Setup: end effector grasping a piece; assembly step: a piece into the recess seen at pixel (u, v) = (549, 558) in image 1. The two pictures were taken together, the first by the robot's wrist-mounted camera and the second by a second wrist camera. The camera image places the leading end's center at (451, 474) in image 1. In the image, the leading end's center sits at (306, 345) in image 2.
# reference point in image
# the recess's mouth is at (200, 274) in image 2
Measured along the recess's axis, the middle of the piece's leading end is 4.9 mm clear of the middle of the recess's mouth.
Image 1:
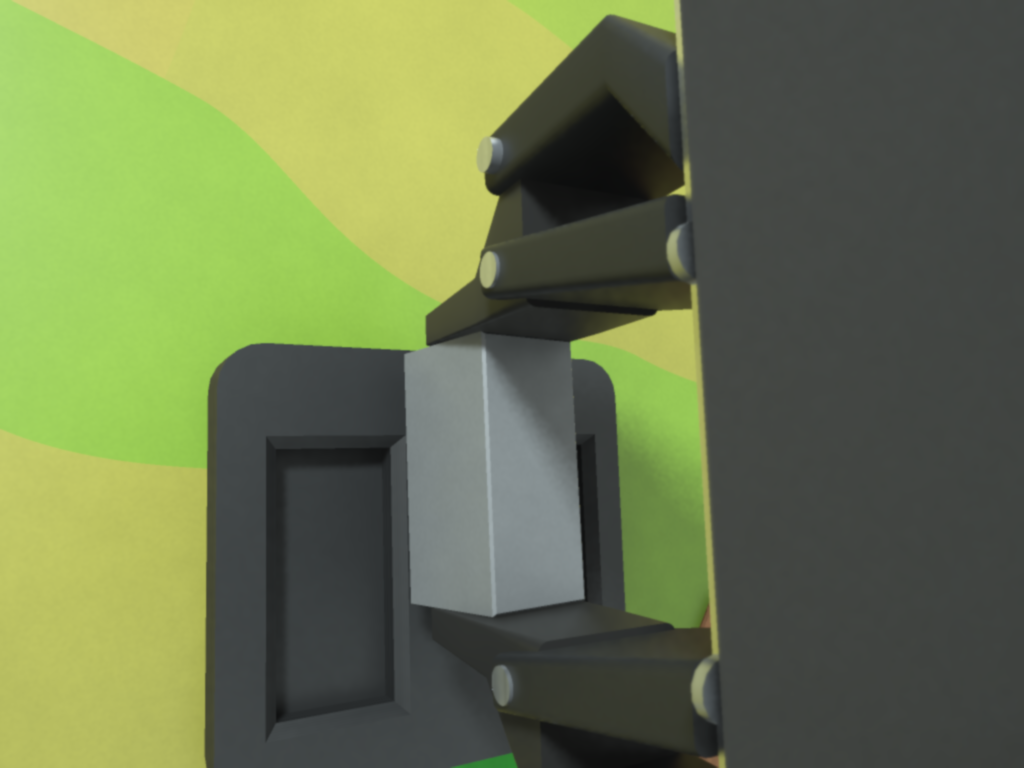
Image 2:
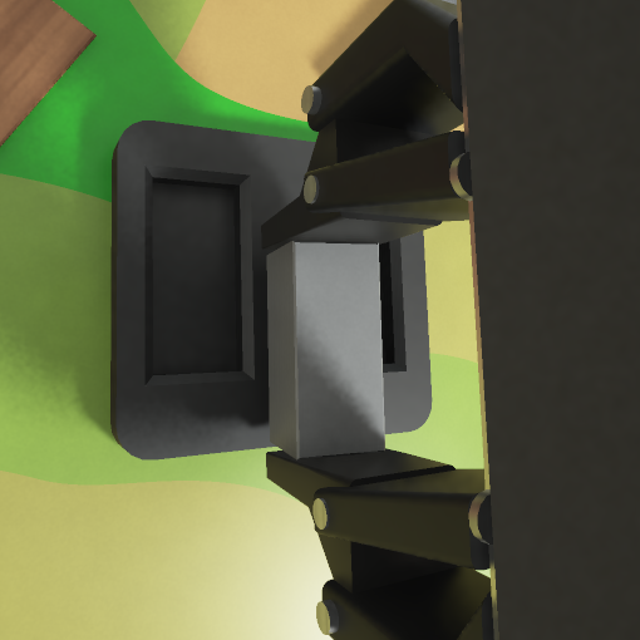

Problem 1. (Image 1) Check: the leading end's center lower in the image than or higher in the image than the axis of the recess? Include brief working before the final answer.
Leading end at (451, 474), recess at (549, 558)
Gap along the axis ≈ 4.9 mm
Pushed straight in, it lands at (438, 475)
Its miss has a component of 74.7 px toward the top of the picture
Scale that way ≈ 5.62 px/mm
Offset = 74.7 / 5.62 = 13.3 mm
Answer: higher

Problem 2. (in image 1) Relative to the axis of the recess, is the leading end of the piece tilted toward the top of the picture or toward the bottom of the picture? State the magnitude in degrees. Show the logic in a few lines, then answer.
Leading end at (451, 474)
20 mm back along its center line: (526, 469)
If it were straight, that would be at (510, 473)
The difference has a component of 5.1 px toward the top of the picture
At about 6.76 px/mm, that's 5.1 / 6.76 = 0.8 mm
Its rear end leans asin(0.8 / 20) = 2° that way, so its leading end points toward the bottom of the picture
Answer: down, 2 degrees

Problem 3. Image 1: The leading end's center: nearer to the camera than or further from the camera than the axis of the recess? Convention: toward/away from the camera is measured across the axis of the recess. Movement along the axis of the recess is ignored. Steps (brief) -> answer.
Image 1: leading end at (451, 474), recess at (549, 558)
Image 2: leading end at (306, 345), recess at (200, 274)
Let g be the gap along the axis, d the offset away from image 1's camera, and s the offset downward in image 1
s ≈ -13.3 mm
In image 1 it looks -18.2 mm out along the axis: 0.55 g + 0.84 d + 0.07 s = -18.2
In image 2 it looks 14.4 mm out along the axis: 0.29 g - 0.82 d + 0.5 s = 14.4
Solving: g = 5.1 mm, d = -23.9 mm
Answer: nearer

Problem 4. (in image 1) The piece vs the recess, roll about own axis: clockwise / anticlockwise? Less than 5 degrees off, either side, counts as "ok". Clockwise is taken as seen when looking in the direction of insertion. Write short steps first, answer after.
Across its leading end, its midline runs from (447, 360) to (455, 593)
Matched to the recess, that would run from (447, 360) to (455, 593)
So it's rolled about 0°
Answer: ok

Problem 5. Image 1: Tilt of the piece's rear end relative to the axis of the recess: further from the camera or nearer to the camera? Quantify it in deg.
further, 8 degrees

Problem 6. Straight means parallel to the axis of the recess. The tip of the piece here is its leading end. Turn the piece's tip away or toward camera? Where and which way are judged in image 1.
away

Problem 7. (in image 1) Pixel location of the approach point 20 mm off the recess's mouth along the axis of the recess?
(615, 567)

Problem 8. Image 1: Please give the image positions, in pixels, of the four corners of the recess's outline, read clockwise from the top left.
(499, 445), (587, 444), (596, 666), (507, 683)

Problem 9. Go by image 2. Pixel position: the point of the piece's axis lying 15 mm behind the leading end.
(327, 346)

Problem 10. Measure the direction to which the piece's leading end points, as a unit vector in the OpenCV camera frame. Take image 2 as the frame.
[-0.32, 0.09, 0.94]

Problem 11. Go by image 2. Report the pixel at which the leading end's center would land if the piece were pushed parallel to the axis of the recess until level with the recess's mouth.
(297, 346)
